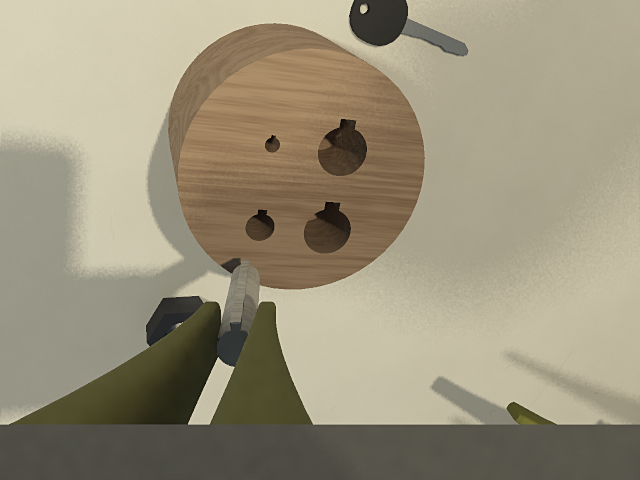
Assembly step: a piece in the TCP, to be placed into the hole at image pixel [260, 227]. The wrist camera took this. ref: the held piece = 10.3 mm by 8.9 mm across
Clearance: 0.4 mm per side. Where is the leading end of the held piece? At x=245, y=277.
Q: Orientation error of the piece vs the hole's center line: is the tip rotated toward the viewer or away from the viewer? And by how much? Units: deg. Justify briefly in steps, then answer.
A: Tip at x=245, y=277
50 mm back along its center line: x=239, y=324
If it were straight, that would be at x=275, y=368
The difference has a component of 48.3 px toward the viewer
At about 3.34 px/mm, that's 48.3 / 3.34 = 14.5 mm
Its rear end leans asin(14.5 / 50) = 17° that way, so its tip points away from the viewer
Answer: 17° away
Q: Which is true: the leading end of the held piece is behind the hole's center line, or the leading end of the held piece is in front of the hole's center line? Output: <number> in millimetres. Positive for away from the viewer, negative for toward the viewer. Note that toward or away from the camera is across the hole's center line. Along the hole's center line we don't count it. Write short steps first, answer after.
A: Tip at x=245, y=277, hole at x=260, y=227
Gap along the axis ≈ 10.5 mm
Pushed straight in, it lands at x=241, y=262
Its miss has a component of 26.3 px away from the viewer
Scale that way ≈ 2.74 px/mm
Offset = 26.3 / 2.74 = 9.6 mm
Answer: 9.6
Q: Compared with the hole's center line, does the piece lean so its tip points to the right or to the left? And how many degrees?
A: 5° right
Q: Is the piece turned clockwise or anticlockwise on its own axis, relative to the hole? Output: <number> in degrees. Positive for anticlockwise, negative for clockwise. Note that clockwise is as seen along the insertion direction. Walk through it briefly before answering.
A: Across its tip, its midline runs from x=231, y=277 to x=259, y=276
Matched to the hole, that would run from x=231, y=275 to x=259, y=278
So it's rolled about 8° anticlockwise
Answer: 8
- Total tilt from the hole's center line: 18°
